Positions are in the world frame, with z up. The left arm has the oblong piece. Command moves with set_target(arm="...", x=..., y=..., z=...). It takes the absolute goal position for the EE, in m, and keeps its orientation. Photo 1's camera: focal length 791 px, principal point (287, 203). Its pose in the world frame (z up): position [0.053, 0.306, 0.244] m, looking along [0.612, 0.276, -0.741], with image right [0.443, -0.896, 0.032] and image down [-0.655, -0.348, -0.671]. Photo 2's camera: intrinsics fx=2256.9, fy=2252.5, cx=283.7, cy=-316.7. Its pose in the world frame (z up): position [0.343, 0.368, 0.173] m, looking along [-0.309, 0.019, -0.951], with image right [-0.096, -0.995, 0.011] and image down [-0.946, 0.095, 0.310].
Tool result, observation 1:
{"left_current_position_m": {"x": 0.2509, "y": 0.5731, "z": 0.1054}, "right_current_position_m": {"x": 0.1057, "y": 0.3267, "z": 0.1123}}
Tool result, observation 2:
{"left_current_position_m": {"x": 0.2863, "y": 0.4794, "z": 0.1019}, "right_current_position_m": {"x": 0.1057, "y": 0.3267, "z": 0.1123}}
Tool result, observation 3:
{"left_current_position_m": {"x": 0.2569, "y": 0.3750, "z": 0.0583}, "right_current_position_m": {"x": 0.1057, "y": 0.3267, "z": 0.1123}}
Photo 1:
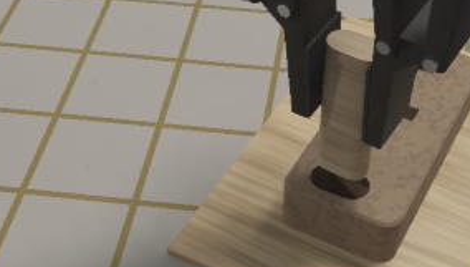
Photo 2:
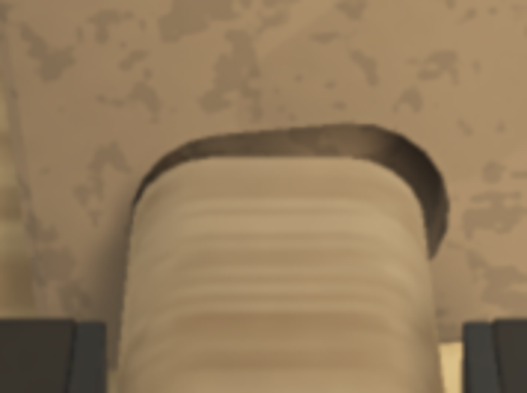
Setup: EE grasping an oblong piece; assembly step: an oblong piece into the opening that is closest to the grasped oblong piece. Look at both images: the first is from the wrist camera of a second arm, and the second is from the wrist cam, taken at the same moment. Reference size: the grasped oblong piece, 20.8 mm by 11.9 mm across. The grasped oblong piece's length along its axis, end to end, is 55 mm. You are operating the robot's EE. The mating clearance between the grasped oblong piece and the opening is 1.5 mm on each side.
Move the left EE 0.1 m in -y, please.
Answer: set_target(arm="left", x=0.2569, y=0.2750, z=0.0583)

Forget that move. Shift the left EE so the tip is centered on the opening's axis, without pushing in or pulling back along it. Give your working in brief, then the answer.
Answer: Now at {"x": 0.2569, "y": 0.3750, "z": 0.0583}
Move by {"x": -0.0027, "y": -0.0007, "z": 0.0000}
x: 0.2569 - 0.0027 = 0.2542
y: 0.3750 - 0.0007 = 0.3743
z: 0.0583 + 0.0000 = 0.0583
Final answer: set_target(arm="left", x=0.2542, y=0.3743, z=0.0583)
